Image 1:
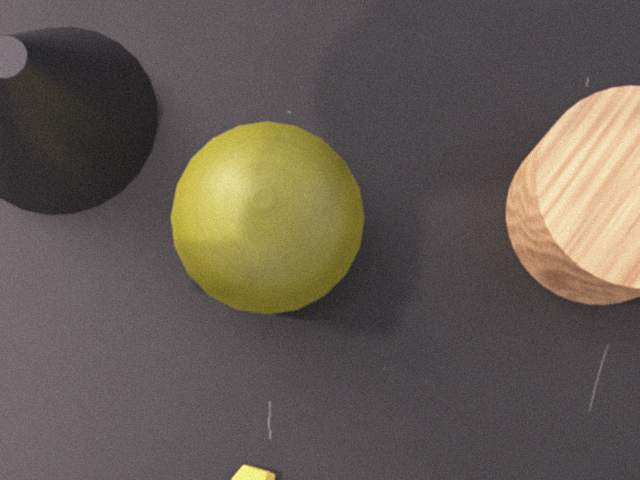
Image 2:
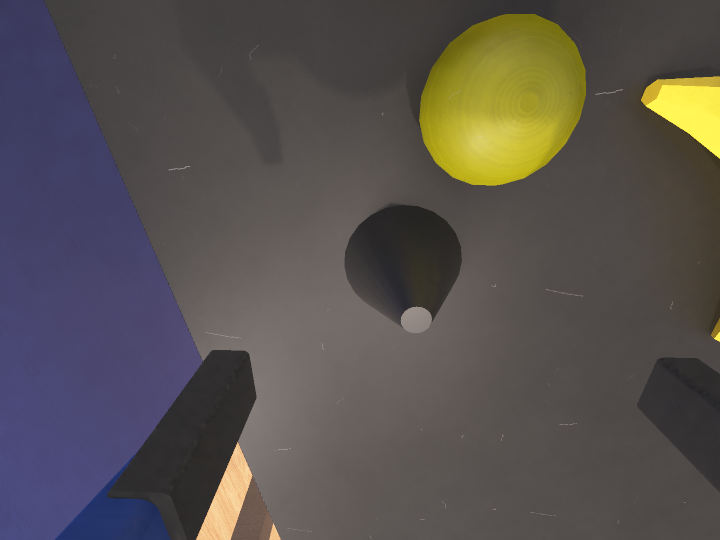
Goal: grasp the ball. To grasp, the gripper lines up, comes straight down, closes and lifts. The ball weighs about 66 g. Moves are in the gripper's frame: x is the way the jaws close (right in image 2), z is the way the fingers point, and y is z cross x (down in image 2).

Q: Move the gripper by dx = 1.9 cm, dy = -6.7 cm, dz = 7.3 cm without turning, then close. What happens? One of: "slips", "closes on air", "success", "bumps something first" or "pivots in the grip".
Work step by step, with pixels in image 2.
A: Open fingertips: (341, 108) and (606, 107)
Their height above the table: 3.5 cm
Way in: clear.
The fingers overlap it by 2.4 cm from their tips.
Width at the pads: 5.7 cm
Once gripped, the pads press on it about 10° from head-on.
Weight: about 66 g
Center of mass: (495, 108), 0.1 cm horizontally from the middle of where it's gripped
The pads can hold that.
Answer: success

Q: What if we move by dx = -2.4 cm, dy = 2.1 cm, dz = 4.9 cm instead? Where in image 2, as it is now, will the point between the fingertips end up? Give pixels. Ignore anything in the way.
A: (358, 336)

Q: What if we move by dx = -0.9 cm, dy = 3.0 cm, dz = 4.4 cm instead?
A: (394, 360)

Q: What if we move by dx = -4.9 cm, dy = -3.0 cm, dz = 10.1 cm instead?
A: (314, 192)
